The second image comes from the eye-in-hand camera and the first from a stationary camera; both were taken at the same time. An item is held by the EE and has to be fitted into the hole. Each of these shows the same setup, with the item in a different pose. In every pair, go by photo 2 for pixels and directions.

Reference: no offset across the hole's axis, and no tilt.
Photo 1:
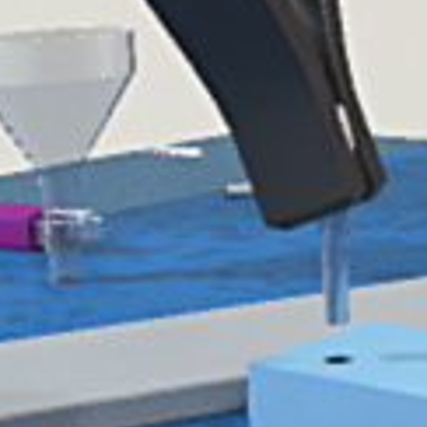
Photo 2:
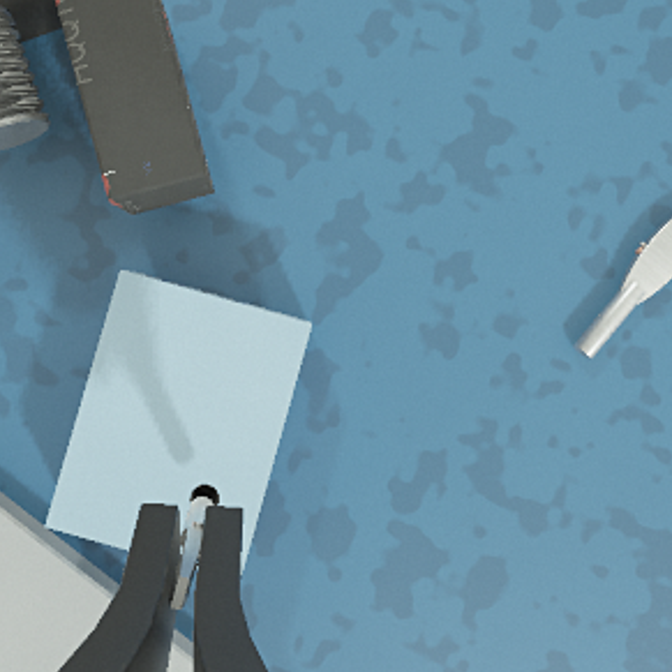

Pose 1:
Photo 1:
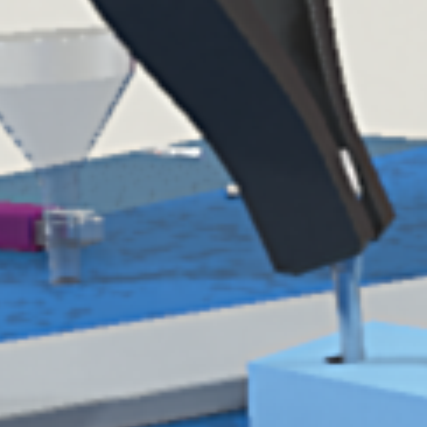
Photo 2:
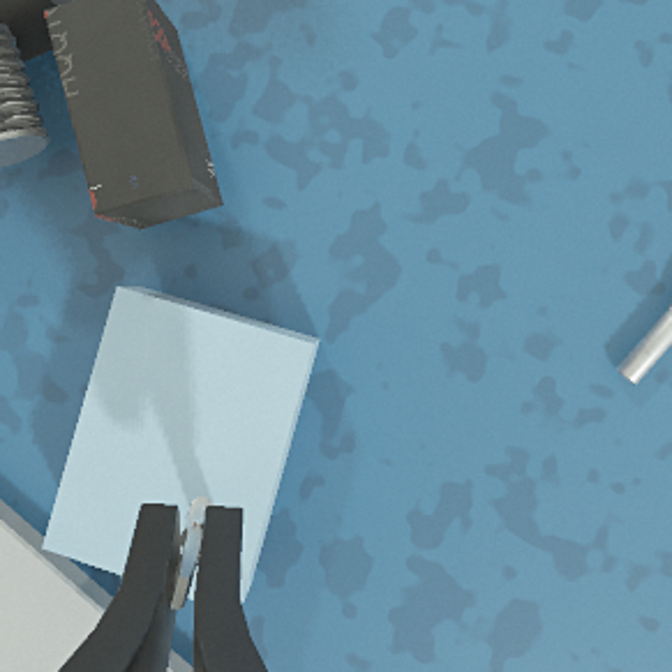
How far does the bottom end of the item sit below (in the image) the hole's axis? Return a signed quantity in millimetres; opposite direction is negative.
-2.9
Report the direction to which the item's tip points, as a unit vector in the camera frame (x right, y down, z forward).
[-0.02, 0.05, 1.00]
